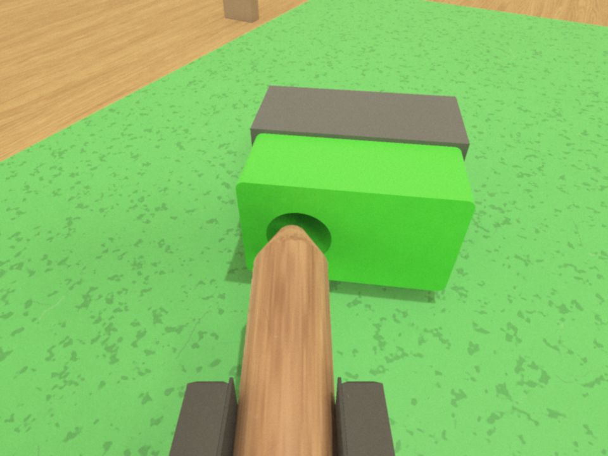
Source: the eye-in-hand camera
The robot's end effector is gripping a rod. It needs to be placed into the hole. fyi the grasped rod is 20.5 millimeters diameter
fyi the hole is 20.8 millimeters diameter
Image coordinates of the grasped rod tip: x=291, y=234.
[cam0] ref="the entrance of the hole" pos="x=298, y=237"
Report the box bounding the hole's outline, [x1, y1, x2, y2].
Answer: [266, 212, 331, 260]

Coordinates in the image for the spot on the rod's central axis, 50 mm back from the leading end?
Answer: x=286, y=405

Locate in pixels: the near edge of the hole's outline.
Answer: x=303, y=213

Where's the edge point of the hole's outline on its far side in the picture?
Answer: x=293, y=259

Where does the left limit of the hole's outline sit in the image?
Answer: x=266, y=230

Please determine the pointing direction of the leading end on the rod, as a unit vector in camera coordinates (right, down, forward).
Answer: [0.00, -0.71, 0.71]

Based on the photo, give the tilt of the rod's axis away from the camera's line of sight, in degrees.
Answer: 46 degrees

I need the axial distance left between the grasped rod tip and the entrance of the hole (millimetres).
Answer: 5.0 mm

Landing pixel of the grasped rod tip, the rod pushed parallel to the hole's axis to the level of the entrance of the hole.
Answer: x=294, y=223

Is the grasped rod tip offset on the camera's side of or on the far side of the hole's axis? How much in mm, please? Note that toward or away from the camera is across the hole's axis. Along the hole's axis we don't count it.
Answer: camera's side, 5.6 mm

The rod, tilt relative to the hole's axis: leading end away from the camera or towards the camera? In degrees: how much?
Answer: 0 degrees

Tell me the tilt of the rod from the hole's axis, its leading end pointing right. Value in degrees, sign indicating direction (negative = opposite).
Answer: -8

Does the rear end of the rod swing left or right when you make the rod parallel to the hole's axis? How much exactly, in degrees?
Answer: left, 8 degrees
